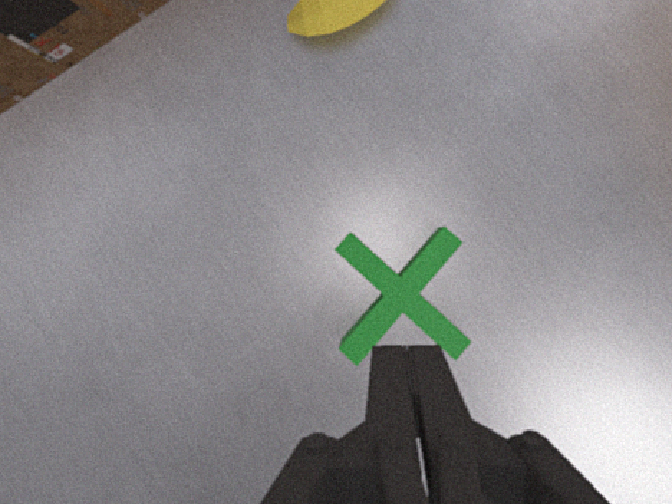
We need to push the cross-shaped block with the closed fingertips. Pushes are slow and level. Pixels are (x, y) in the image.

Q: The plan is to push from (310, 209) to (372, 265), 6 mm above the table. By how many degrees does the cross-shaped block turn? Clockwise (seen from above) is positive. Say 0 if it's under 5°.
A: 0
